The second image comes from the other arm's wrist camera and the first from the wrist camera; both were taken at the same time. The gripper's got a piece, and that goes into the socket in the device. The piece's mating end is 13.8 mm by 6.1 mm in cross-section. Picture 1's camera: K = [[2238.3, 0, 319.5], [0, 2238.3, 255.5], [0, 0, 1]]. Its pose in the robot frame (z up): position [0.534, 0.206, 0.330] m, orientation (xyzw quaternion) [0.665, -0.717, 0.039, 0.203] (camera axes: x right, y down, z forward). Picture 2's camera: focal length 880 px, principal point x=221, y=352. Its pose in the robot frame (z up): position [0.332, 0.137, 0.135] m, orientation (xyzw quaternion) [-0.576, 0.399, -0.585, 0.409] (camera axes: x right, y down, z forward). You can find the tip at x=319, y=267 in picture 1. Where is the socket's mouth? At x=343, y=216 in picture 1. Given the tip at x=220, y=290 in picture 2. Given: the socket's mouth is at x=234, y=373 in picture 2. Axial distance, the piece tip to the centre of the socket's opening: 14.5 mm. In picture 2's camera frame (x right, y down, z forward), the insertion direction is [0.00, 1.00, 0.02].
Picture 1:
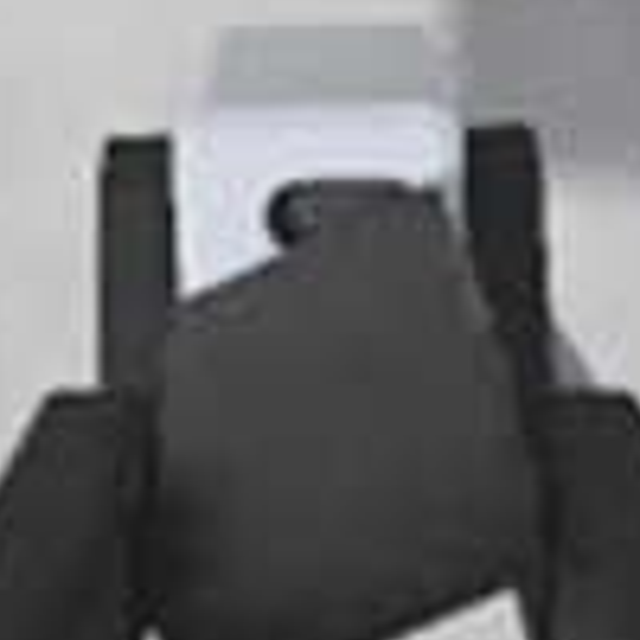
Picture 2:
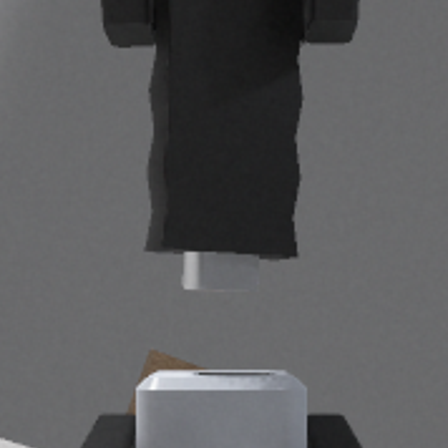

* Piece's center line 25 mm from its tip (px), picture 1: x=327, y=358
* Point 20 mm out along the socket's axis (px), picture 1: x=345, y=276
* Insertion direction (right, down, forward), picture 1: [0.00, -0.28, 0.96]
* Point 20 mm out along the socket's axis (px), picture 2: x=234, y=259
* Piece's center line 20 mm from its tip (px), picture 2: x=224, y=175
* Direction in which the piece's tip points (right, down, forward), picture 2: [-0.03, 1.00, 0.02]
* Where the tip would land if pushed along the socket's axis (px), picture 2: x=220, y=373
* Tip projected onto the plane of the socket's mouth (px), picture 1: x=319, y=224
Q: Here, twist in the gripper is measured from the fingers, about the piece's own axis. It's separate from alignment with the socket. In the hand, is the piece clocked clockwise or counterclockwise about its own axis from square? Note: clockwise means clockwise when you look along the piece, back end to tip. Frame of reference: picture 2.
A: Counterclockwise
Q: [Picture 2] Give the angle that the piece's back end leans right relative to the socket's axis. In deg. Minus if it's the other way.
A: +1.7
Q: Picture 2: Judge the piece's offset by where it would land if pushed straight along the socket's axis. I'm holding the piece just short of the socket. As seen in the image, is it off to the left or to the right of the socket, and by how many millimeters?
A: To the left, 2.3 mm
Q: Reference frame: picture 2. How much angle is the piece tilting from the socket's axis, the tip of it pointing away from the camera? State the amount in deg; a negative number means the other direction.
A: +0.2
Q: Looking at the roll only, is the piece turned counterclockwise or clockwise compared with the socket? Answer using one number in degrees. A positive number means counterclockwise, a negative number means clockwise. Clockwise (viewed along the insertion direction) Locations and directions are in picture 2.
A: +23.8
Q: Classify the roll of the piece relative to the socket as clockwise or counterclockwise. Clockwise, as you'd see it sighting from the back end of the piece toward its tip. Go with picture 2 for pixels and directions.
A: Counterclockwise
